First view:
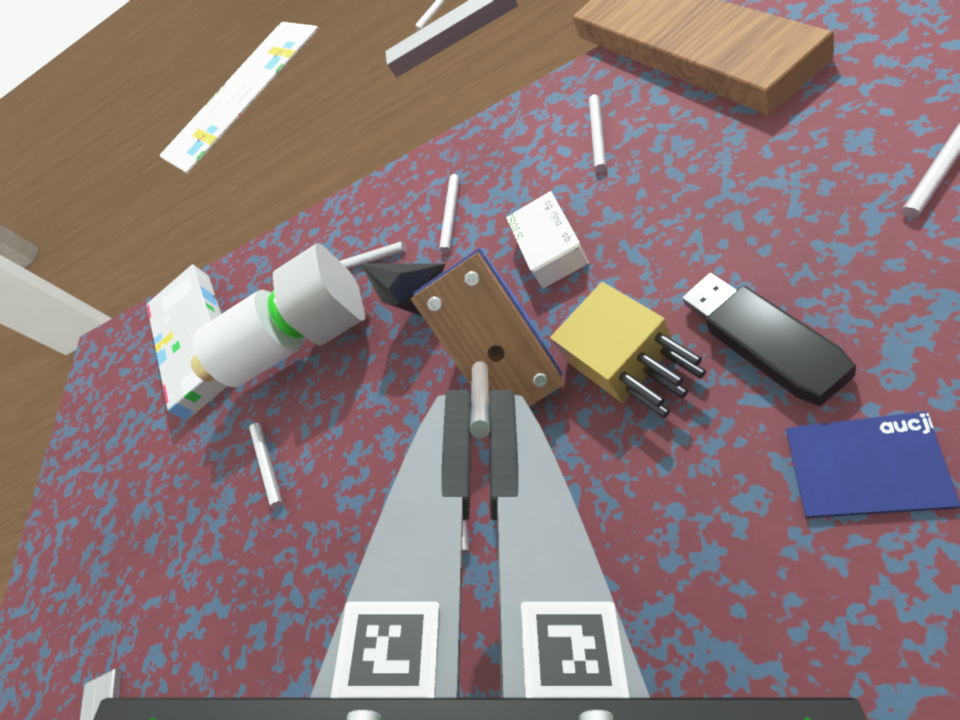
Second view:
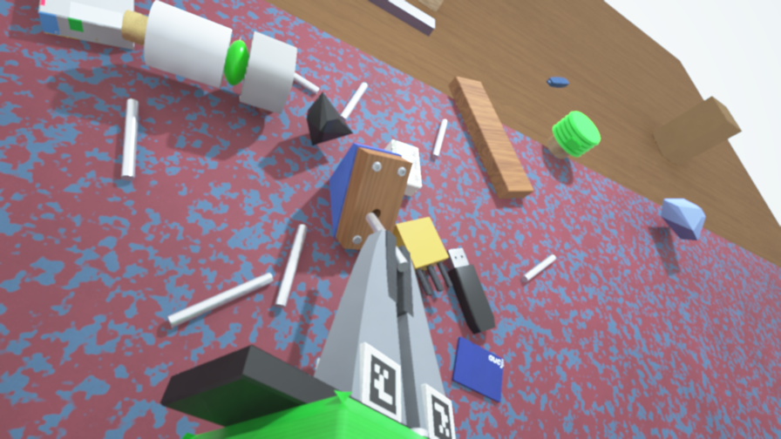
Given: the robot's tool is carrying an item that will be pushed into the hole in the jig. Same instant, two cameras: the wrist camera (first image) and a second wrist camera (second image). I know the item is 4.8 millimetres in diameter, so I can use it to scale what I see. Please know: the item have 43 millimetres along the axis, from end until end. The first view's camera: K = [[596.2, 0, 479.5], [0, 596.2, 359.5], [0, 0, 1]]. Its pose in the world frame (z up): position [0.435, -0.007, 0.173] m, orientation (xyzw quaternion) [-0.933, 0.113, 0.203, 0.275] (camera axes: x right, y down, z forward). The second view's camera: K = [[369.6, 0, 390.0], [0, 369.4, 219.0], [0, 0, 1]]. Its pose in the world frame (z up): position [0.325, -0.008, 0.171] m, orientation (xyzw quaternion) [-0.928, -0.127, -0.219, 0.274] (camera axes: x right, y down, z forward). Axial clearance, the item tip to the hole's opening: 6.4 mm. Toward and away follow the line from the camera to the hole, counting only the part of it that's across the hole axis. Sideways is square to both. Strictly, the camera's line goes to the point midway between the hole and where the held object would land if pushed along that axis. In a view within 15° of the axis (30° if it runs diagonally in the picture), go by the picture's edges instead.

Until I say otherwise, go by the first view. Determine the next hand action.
Tilt the item's rear end 7° toward the top of the picture, pivoting on its leading end. Shift the item 5 mm to the right and 3 mm toward the top of the picture. Then push it straight in.
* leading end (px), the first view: (480, 368)
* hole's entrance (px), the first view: (496, 353)
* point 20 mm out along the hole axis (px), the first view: (495, 368)
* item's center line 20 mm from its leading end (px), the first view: (480, 393)
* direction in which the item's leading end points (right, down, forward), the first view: [0.00, -0.33, 0.95]
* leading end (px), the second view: (370, 217)
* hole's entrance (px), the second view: (376, 214)
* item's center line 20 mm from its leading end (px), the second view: (384, 238)
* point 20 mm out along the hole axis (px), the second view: (392, 229)
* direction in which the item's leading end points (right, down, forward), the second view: [-0.35, -0.46, 0.82]
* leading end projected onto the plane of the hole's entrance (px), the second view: (365, 212)
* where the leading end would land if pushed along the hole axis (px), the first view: (480, 364)
